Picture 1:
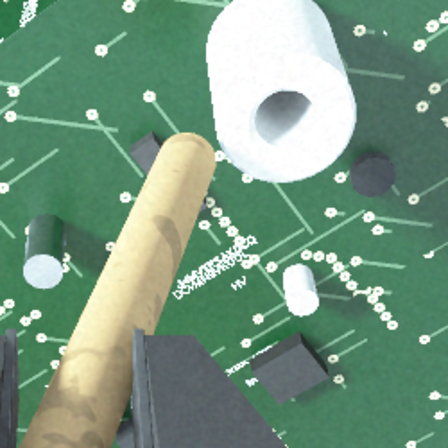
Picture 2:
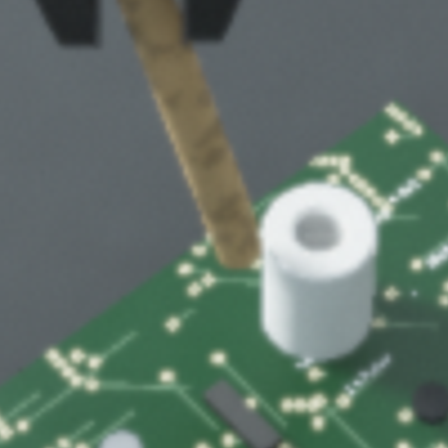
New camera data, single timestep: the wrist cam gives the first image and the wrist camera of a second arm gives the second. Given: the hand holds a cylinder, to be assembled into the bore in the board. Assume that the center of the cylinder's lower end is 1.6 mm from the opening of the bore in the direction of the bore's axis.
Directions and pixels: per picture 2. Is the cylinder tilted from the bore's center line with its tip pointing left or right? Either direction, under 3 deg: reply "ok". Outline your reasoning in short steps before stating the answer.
Tip at (241, 249)
30 mm back along its center line: (173, 71)
If it were straight, that would be at (237, 76)
The difference has a component of 63.8 px left
At about 10.24 px/mm, that's 63.8 / 10.24 = 6.2 mm
Its back end leans asin(6.2 / 30) = 12° that way, so its tip points right
=> Right

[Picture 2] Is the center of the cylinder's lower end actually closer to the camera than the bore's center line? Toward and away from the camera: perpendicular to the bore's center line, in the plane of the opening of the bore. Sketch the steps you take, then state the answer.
Picture 2: tip at (241, 249), bore at (319, 229)
Picture 1: tip at (187, 160), bore at (286, 121)
Let g be the gap along the axis, d the offset away from picture 2's camera, and s the offset to the right in picture 2
s ≈ -8.5 mm
In picture 2 it looks -2.2 mm out along the axis: 0.57 g + 0.82 d + 0.03 s = -2.2
In picture 1 it looks 1.0 mm out along the axis: 0.43 g - 0.84 d + 0.32 s = 1.0
Solving: g = 1.7 mm, d = -3.6 mm
=> Yes
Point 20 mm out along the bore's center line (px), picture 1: (311, 232)
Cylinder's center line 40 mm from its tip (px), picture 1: (86, 398)
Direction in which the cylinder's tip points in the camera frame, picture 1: [0.23, -0.54, 0.81]
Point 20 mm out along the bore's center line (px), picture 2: (322, 119)
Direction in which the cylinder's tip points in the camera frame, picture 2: [0.17, 0.68, 0.71]
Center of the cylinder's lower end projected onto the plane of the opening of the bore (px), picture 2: (241, 258)
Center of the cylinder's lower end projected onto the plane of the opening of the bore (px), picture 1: (186, 152)
